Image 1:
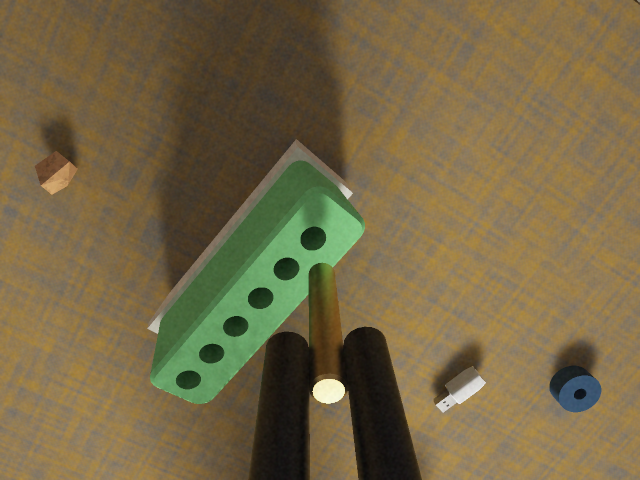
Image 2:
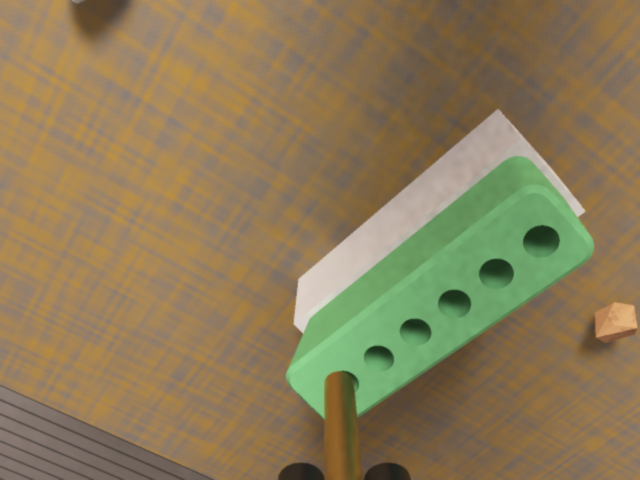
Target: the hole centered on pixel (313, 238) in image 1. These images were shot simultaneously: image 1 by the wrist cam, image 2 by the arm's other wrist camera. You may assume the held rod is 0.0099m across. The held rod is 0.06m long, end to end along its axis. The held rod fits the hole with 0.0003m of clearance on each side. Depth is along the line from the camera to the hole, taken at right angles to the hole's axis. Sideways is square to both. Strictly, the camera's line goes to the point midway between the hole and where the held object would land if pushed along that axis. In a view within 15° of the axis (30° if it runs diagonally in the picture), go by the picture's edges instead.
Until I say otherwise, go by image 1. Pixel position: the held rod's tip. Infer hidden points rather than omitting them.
(321, 273)

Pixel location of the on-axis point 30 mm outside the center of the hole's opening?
(331, 276)

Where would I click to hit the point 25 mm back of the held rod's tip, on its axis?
(324, 311)

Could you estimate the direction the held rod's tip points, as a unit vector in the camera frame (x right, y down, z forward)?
[-0.03, -0.43, 0.90]

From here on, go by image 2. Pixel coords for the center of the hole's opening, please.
(344, 383)

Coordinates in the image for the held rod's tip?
(338, 382)

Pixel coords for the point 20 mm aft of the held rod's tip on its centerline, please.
(341, 423)

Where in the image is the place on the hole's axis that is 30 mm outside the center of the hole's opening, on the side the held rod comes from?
(329, 440)

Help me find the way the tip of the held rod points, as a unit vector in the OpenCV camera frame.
[0.00, -0.38, 0.93]

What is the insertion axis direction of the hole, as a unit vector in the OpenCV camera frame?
[0.19, -0.36, 0.92]

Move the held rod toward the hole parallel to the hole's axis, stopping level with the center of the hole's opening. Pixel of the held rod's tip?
(344, 361)

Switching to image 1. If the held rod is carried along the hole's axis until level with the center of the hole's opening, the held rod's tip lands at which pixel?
(315, 258)

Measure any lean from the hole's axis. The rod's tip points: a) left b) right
b

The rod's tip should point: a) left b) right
a

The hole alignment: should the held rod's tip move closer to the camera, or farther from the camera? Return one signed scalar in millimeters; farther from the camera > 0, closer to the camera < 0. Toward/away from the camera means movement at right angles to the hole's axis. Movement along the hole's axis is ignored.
-8.4

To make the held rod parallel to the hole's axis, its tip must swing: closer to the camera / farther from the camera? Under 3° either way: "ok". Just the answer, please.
closer

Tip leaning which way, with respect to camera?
Away from the camera.
